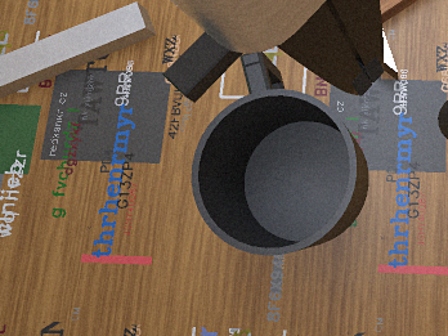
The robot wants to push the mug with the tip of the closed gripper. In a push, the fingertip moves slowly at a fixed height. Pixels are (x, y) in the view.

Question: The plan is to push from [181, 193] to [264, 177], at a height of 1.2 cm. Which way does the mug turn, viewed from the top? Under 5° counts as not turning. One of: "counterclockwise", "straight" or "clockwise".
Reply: straight
